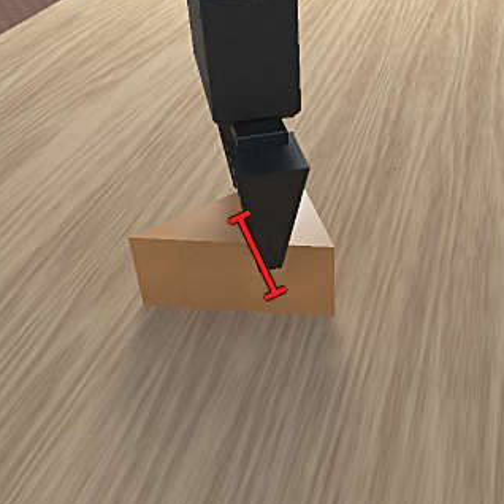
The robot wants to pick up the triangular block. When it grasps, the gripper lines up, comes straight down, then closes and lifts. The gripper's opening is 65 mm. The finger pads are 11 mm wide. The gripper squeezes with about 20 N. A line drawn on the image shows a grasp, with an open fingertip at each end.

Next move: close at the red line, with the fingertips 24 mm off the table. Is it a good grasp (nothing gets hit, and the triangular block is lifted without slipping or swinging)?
Yes.
